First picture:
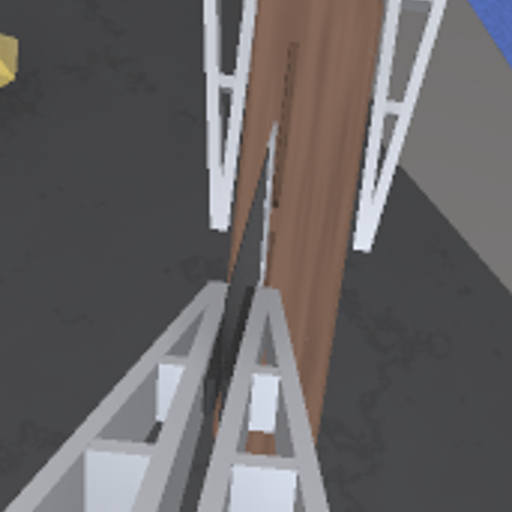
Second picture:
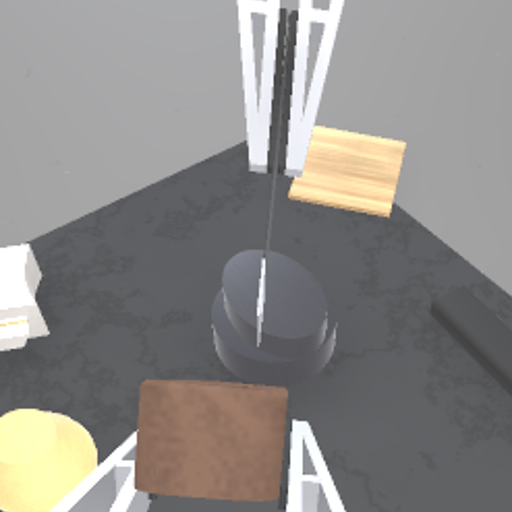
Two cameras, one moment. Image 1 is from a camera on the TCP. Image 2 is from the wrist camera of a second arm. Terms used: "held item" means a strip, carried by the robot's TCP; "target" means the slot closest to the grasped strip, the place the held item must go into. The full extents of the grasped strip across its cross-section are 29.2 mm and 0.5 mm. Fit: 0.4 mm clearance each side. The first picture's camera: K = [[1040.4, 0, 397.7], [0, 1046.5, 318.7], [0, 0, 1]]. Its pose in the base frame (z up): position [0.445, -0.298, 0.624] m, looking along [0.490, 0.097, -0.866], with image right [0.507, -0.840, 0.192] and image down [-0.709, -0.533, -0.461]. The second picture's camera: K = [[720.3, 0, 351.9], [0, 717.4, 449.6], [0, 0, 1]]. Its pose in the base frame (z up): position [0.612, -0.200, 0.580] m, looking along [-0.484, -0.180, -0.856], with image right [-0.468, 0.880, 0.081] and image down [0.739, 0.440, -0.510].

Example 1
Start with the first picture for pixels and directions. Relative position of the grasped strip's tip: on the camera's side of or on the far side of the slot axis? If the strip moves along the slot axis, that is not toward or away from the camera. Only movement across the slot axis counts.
far side
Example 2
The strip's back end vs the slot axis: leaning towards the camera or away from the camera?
away
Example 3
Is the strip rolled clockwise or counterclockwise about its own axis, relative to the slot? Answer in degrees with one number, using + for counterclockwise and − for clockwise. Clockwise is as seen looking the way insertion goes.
+2
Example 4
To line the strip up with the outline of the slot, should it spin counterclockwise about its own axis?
no
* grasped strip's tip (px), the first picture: [269, 200]
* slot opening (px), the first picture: [283, 128]
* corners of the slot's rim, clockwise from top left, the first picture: [290, 44], [297, 45], [277, 207], [271, 206]
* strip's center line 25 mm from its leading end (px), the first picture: [251, 274]
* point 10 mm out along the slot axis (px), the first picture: [279, 144]
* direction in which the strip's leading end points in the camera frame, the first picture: [0.01, -0.55, 0.84]
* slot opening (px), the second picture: [248, 386]
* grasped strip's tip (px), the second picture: [258, 333]
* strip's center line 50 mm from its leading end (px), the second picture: [284, 82]
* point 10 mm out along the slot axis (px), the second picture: [252, 331]
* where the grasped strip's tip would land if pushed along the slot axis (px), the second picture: [253, 386]
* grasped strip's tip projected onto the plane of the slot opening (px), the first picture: [274, 182]
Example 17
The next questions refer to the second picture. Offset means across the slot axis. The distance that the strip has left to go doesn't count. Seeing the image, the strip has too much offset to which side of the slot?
The right
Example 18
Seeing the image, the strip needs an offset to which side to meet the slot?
The left
